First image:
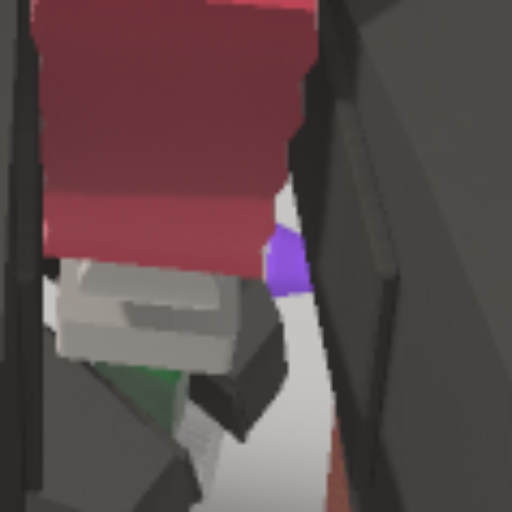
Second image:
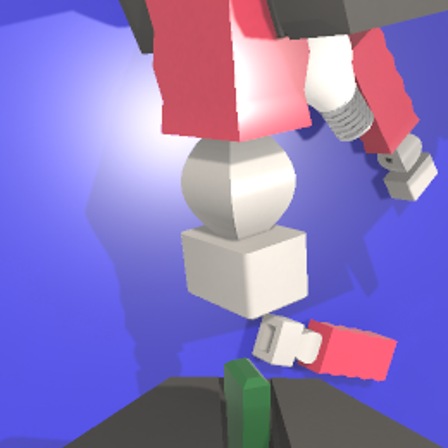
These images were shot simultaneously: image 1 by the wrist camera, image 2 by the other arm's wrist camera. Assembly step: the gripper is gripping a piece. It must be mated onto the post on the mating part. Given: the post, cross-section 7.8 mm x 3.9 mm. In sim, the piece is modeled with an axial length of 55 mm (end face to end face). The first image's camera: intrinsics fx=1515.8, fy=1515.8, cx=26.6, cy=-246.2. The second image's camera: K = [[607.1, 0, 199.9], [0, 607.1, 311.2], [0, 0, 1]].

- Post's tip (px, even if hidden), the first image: (143, 342)
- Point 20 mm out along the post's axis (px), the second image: (247, 226)
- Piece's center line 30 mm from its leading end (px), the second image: (226, 46)
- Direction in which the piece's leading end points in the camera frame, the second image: [0.10, 0.91, 0.41]
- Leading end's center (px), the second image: (245, 294)
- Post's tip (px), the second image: (246, 367)
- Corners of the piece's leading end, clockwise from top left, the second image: (185, 292), (242, 272), (310, 296), (250, 322)
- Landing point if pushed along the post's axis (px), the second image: (245, 367)
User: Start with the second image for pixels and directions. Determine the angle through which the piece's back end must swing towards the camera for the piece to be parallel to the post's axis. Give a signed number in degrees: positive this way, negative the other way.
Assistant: -2
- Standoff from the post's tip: 10.8 mm
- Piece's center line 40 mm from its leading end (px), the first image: (168, 63)
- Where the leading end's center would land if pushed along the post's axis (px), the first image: (145, 342)
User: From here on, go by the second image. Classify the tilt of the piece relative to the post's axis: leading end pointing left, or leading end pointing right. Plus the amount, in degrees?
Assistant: Right, 4°
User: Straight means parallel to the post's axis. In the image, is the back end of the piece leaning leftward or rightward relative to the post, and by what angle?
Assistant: Leftward, 4°
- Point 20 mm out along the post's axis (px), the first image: (144, 270)
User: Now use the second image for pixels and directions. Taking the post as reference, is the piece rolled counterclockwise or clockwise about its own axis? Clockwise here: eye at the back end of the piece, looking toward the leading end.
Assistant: Counterclockwise
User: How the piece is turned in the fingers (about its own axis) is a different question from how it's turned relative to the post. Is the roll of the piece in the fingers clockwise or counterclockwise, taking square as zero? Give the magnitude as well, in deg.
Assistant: Clockwise, 7°
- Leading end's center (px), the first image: (146, 305)
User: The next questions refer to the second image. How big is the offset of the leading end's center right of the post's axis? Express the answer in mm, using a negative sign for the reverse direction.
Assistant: -0.1
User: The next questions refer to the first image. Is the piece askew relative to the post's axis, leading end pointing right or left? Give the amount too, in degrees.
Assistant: Left, 2°
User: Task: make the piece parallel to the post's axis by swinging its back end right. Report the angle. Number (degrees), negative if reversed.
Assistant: -2
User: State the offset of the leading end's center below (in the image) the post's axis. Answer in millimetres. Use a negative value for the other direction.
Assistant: 0.0
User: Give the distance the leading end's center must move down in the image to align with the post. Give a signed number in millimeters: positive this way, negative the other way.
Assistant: 0.0
